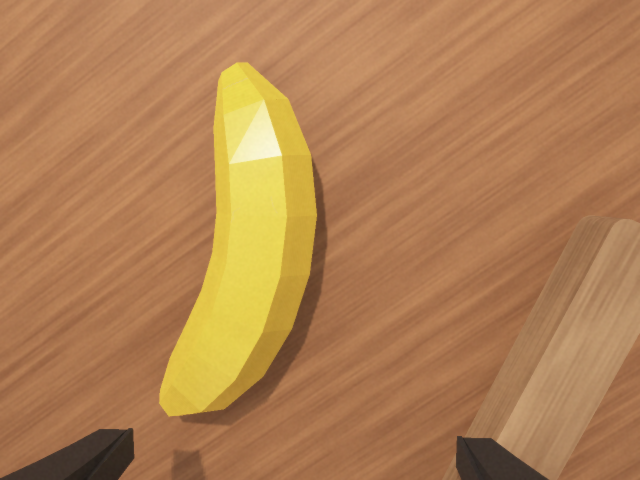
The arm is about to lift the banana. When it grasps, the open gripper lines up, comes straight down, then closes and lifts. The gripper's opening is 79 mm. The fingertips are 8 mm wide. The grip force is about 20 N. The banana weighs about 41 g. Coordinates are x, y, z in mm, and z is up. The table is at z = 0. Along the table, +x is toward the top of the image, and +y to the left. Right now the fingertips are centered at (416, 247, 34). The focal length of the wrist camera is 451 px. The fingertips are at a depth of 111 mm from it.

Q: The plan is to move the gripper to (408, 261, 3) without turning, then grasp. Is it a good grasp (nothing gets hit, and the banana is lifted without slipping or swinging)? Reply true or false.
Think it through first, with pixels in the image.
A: Open fingertips: (134, 413) and (383, 418)
Their height above the table: 3 mm
Way in: clear.
The fingers overlap it by 8 mm from their tips.
They meet a corner or a slope.
That's too steep for friction to hold.
Answer: false
